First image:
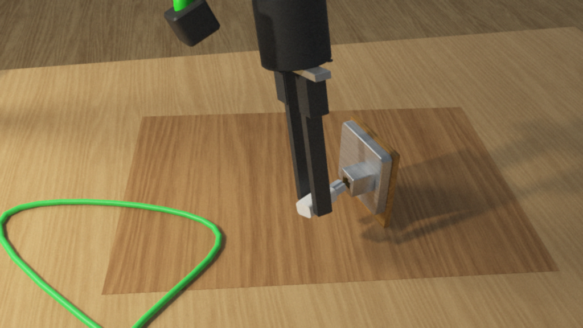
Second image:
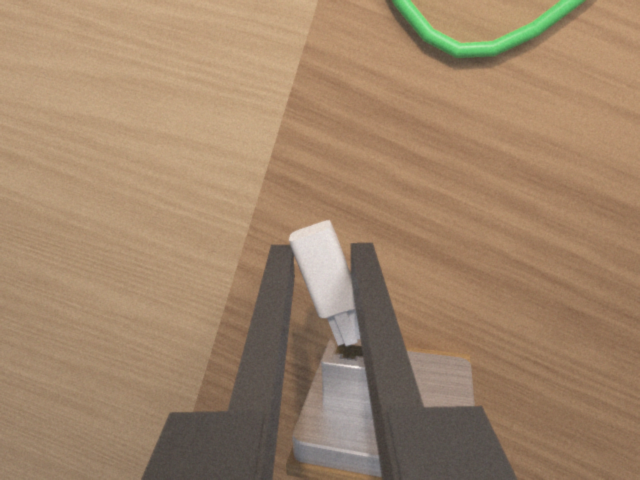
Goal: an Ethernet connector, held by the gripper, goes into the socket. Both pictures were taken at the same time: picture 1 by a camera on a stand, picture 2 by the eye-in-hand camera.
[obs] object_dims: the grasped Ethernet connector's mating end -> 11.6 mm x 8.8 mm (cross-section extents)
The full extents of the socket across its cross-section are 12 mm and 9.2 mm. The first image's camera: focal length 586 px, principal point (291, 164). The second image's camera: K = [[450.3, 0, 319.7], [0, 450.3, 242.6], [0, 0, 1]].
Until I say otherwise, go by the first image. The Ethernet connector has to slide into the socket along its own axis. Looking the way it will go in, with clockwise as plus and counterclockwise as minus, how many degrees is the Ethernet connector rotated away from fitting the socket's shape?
-14°
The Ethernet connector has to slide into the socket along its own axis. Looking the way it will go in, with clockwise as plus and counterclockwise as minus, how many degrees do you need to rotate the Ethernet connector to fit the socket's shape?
+14°
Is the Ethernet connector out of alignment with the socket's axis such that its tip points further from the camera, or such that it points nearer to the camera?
further
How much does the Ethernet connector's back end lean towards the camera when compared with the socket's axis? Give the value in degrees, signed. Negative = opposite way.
14
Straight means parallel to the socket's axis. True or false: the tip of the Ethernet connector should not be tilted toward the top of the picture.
True
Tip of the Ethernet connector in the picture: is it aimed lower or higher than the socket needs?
higher
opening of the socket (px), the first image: (346, 182)
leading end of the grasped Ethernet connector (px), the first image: (340, 185)
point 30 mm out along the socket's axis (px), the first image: (317, 191)
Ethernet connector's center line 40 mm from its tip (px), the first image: (310, 205)
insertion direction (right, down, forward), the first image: [0.90, -0.25, 0.36]
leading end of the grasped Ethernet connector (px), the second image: (351, 337)
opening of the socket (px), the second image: (350, 350)
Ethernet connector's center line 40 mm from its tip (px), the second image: (318, 251)
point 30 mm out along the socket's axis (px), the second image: (350, 286)
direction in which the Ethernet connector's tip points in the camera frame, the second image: [0.34, 0.89, 0.30]
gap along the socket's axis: 5.7 mm
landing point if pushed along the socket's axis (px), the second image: (351, 348)
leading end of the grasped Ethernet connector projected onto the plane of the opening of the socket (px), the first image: (346, 183)
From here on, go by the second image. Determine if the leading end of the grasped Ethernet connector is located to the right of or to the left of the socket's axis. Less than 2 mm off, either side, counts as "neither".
neither
